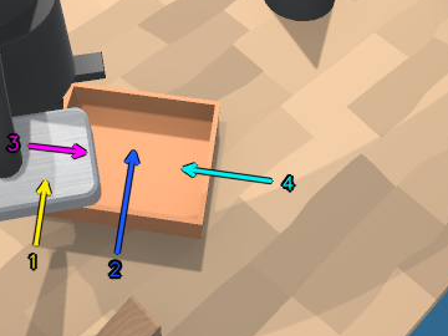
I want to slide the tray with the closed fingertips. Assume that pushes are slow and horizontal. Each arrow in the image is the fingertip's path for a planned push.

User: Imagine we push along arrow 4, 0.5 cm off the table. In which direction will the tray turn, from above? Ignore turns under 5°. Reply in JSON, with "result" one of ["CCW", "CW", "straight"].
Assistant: {"result": "straight"}
